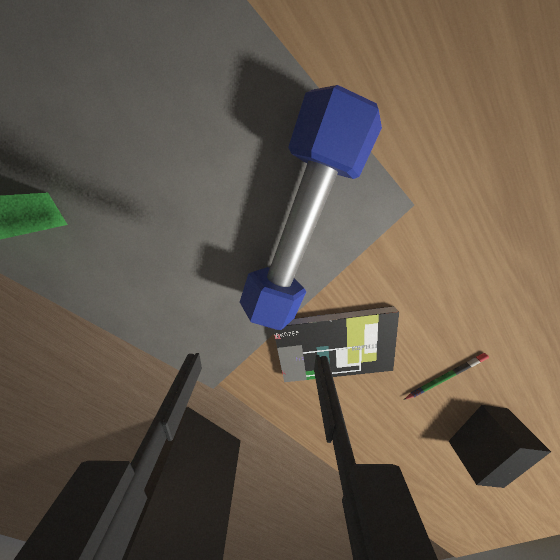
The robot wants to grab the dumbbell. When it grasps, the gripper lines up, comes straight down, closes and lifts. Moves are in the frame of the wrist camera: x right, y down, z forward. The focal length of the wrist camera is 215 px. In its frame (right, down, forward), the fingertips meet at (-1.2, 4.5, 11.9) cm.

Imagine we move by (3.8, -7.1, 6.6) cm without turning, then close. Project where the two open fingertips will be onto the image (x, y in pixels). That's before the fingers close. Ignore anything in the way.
(273, 249) and (346, 251)

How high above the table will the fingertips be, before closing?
2.9 cm

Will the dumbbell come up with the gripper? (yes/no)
no
